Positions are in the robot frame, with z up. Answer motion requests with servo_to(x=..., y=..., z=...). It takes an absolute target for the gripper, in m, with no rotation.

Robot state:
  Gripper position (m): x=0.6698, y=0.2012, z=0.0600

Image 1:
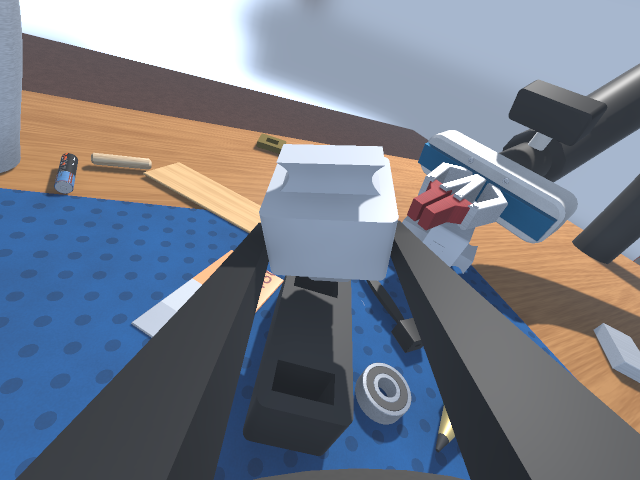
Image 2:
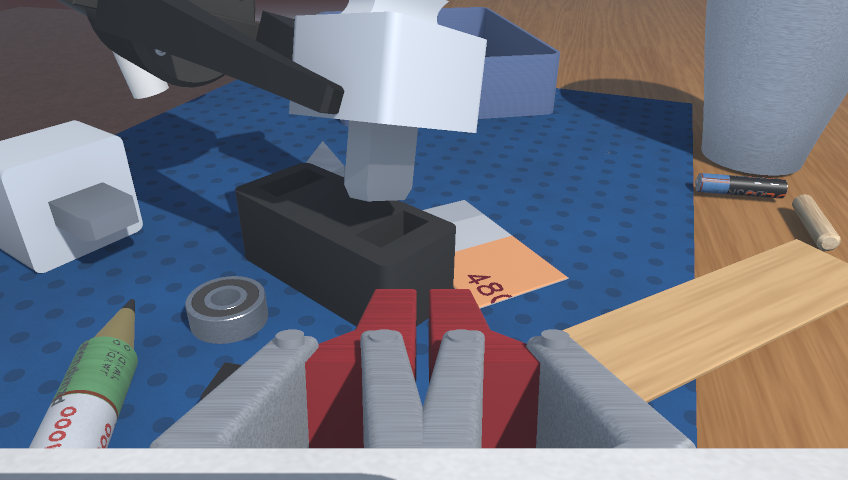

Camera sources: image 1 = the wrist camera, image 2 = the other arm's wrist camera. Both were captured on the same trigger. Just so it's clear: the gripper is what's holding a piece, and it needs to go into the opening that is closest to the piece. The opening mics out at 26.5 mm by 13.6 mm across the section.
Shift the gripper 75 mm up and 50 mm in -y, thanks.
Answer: servo_to(x=0.6698, y=0.1512, z=0.1350)
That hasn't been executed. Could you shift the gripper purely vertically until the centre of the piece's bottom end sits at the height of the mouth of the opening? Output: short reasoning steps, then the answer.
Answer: Now at x=0.6698, y=0.2012, z=0.0600
Move by x=0.0000, y=0.0000, z=-0.0127
x: 0.6698 + 0.0000 = 0.6698
y: 0.2012 + 0.0000 = 0.2012
z: 0.0600 - 0.0127 = 0.0473
Answer: servo_to(x=0.6698, y=0.2012, z=0.0473)
